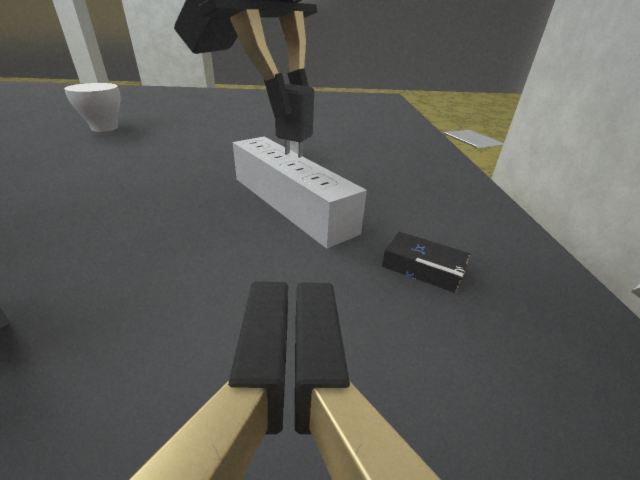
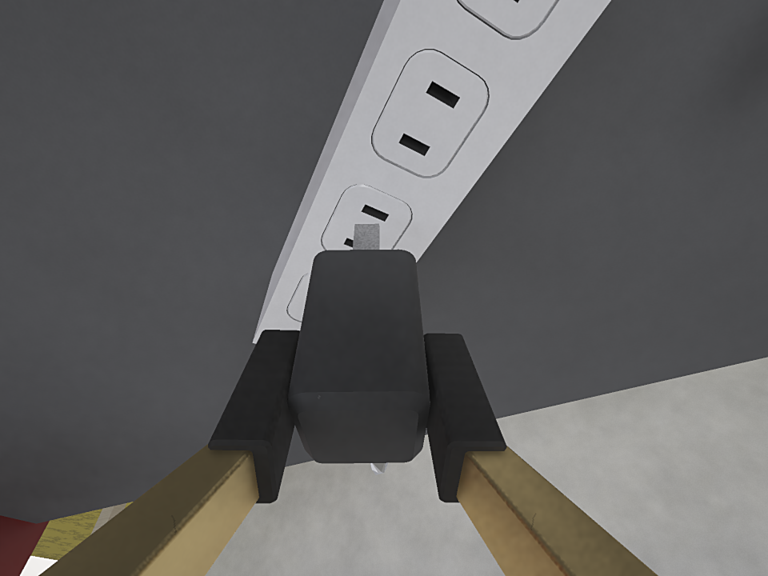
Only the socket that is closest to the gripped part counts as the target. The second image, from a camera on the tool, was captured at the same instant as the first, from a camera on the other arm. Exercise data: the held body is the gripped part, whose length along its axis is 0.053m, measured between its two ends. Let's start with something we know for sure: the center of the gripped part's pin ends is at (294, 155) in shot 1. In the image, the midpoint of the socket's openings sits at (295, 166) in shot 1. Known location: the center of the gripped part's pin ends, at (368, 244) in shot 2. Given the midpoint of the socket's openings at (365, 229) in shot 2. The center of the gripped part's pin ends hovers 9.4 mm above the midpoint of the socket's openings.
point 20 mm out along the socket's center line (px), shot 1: (295, 143)
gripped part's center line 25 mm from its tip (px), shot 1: (294, 125)
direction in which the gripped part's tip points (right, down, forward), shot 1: [-0.04, 0.81, 0.59]
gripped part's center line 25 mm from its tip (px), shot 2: (365, 315)
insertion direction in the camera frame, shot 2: [-0.02, -0.70, 0.71]
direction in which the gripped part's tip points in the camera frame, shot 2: [-0.01, -0.72, 0.70]
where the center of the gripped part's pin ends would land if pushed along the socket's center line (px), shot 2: (368, 224)
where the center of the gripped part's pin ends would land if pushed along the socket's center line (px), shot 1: (294, 166)
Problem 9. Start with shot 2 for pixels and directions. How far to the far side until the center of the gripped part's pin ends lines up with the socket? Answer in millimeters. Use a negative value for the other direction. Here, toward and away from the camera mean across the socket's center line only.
2
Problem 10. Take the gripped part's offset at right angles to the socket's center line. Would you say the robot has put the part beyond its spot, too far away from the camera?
No
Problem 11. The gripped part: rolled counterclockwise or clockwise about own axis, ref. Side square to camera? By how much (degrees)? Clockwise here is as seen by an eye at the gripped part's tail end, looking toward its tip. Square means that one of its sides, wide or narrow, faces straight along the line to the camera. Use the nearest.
4 degrees counterclockwise
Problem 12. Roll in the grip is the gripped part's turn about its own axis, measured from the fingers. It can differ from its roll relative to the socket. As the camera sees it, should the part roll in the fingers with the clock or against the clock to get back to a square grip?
with the clock
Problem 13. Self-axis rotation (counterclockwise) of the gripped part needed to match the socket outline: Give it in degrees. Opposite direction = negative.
-27
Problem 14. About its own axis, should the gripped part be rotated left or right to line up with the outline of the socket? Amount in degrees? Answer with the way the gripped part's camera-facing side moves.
27 degrees right
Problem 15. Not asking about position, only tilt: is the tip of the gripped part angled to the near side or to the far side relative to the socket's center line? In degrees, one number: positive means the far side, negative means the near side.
-1
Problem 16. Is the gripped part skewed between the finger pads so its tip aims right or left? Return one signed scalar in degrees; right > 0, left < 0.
0
